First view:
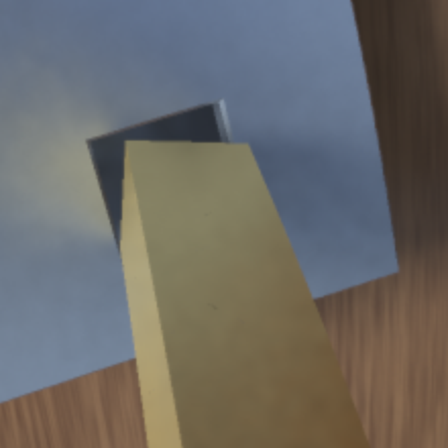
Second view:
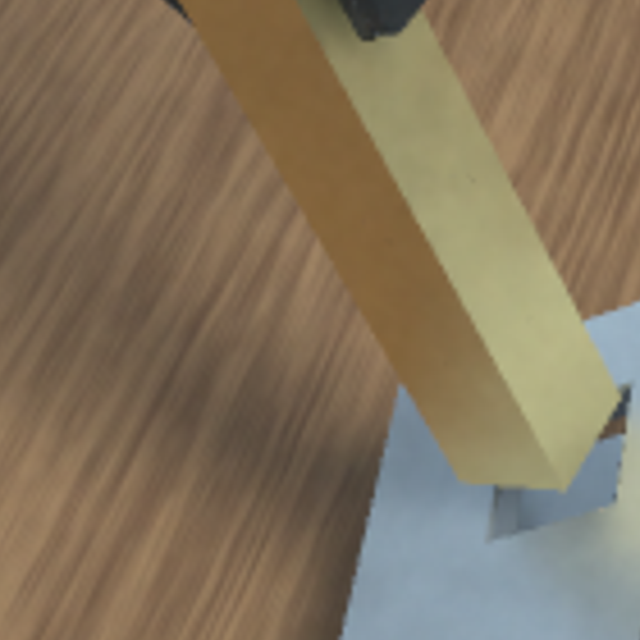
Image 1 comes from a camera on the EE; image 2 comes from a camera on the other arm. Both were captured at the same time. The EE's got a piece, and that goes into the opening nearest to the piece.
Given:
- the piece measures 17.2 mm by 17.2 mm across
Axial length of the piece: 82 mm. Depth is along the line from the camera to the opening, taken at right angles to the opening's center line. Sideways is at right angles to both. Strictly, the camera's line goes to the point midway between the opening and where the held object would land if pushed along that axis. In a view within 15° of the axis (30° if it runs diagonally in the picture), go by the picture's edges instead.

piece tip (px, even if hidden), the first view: (182, 194)
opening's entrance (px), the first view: (172, 184)
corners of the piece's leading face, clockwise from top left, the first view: (130, 143), (241, 146), (230, 243), (125, 241)
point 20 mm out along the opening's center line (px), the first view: (211, 228)
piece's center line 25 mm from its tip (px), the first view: (206, 284)
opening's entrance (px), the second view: (559, 461)
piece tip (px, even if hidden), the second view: (543, 443)
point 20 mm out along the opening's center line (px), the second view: (473, 372)
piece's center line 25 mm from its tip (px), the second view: (467, 305)
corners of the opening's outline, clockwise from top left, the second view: (509, 424), (628, 385), (612, 501), (488, 538)
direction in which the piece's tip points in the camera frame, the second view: [0.40, 0.75, 0.52]
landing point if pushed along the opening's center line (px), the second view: (557, 458)
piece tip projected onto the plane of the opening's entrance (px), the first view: (176, 187)
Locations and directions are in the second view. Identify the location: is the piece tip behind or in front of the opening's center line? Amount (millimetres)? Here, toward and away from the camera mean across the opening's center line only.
0.8 mm behind
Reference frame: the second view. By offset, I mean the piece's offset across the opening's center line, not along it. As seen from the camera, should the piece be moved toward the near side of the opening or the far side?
near
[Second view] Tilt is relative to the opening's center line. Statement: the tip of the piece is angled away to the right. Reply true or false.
false
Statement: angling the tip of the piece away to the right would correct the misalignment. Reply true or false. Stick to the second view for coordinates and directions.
true
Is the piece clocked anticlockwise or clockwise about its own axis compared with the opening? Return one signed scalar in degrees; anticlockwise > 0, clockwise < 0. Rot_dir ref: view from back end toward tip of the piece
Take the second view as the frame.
-16
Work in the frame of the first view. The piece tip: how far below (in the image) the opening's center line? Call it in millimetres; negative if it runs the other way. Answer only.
0.6
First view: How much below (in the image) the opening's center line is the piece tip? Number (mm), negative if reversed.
0.6
